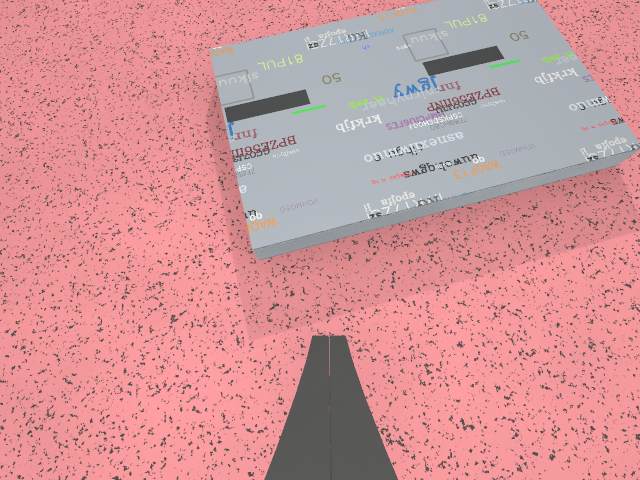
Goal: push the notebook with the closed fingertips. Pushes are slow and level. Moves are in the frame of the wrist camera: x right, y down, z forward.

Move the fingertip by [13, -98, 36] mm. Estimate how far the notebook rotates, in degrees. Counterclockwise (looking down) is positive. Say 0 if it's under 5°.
-27
